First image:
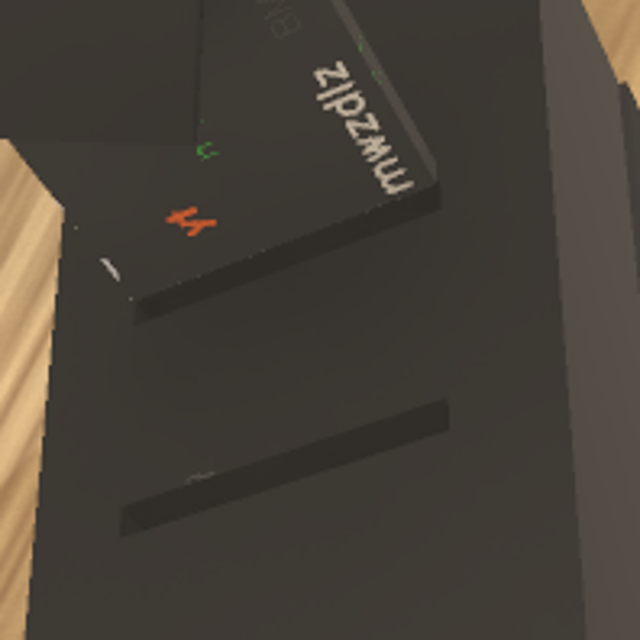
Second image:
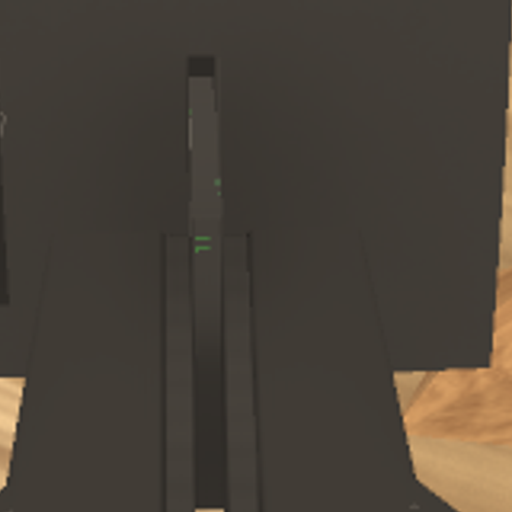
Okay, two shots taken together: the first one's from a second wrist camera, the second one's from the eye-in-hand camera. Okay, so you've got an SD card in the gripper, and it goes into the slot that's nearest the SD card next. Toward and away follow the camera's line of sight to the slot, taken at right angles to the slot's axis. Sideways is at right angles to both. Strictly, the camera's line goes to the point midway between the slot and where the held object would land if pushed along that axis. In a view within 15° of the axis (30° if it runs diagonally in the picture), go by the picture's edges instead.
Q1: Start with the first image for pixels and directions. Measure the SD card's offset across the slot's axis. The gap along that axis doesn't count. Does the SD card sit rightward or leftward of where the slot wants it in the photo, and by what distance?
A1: Rightward, 0.8 mm
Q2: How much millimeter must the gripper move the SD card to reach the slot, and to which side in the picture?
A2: 0.8 mm to the left
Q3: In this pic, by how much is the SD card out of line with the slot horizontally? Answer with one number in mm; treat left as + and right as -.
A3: -0.8 mm
